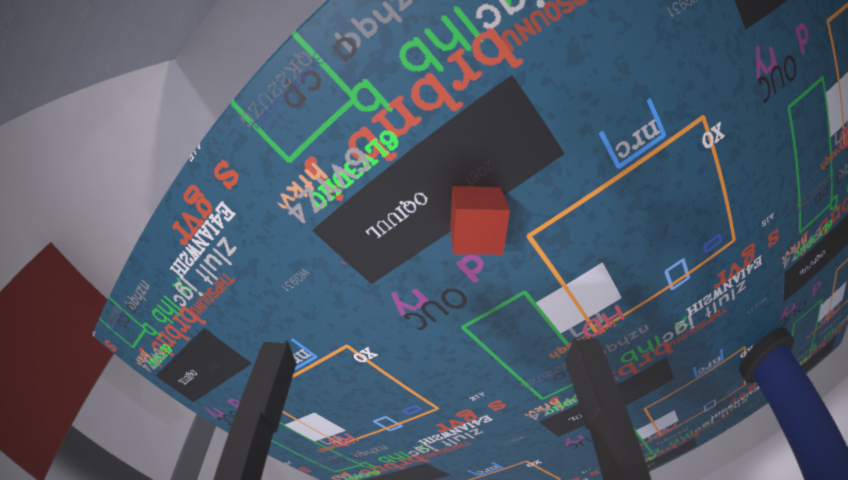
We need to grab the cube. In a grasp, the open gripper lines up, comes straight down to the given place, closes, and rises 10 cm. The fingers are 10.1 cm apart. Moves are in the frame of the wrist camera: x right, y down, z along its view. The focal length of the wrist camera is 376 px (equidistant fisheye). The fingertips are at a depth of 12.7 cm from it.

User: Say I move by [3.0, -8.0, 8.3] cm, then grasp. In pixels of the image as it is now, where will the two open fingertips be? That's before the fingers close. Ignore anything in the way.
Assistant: [391, 172] and [564, 172]

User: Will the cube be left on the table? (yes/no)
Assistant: yes

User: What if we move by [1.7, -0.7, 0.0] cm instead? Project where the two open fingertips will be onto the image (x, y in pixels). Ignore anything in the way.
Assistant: [336, 337] and [610, 328]

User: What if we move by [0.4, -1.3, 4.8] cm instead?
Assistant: [332, 298] and [541, 295]

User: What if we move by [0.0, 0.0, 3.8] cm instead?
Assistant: [319, 329] and [539, 326]

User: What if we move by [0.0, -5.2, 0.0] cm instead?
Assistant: [289, 210] and [572, 206]
